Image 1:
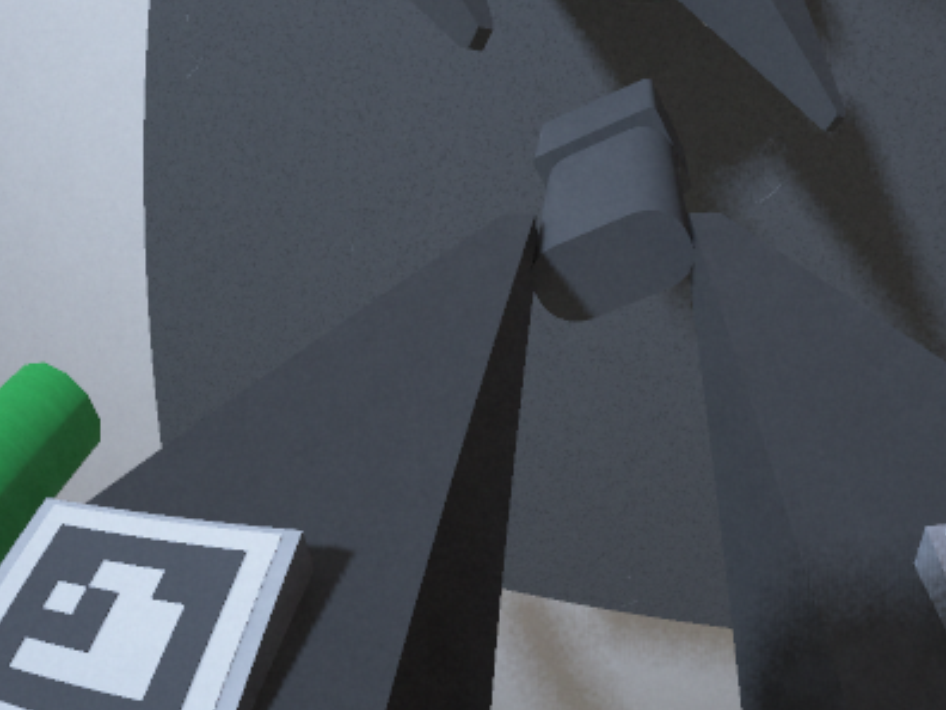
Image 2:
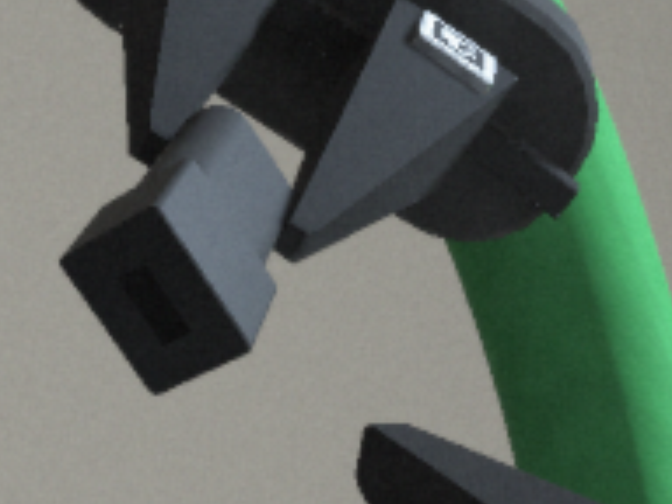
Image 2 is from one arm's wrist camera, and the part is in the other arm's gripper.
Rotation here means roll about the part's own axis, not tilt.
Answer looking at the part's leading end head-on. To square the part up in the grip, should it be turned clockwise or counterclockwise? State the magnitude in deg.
counterclockwise, 25 degrees
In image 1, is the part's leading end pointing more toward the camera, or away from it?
away
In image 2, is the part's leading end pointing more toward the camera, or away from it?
toward
